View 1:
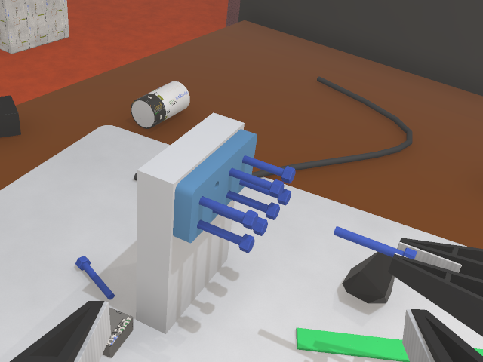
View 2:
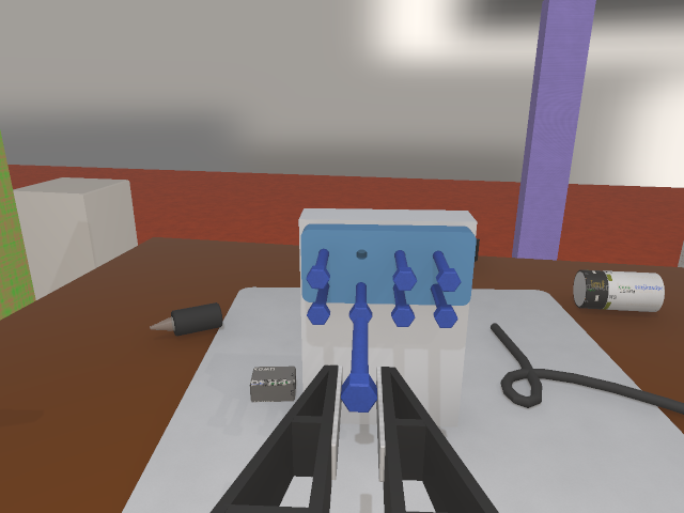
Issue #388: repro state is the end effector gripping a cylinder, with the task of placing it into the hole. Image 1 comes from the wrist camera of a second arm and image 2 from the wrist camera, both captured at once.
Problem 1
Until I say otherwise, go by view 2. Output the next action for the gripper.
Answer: It's lined up and straight, so guide it straight in.
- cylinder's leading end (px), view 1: (335, 230)
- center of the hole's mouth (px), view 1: (216, 185)
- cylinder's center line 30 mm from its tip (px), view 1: (388, 250)
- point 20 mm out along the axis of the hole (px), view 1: (247, 197)
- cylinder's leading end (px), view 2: (360, 324)
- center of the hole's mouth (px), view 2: (361, 254)
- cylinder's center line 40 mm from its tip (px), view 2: (359, 391)
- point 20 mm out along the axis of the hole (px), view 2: (361, 269)
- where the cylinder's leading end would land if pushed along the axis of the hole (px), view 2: (361, 254)
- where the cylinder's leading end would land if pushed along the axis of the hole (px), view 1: (216, 185)
